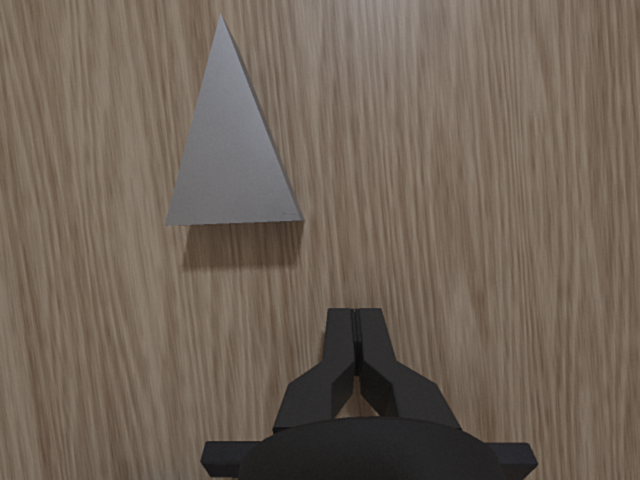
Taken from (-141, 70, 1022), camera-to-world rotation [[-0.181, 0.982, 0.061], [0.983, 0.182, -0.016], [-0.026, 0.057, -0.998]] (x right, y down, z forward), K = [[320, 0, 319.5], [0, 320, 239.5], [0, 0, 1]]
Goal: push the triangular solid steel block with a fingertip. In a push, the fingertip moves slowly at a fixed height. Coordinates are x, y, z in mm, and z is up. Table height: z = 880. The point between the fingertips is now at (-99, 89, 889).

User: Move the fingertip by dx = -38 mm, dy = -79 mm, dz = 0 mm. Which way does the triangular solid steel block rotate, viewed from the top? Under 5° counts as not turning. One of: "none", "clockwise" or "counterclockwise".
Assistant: clockwise

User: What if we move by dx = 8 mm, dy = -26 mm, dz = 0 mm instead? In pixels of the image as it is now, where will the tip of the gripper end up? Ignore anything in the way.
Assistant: (289, 334)

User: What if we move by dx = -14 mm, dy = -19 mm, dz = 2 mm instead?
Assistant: (315, 288)
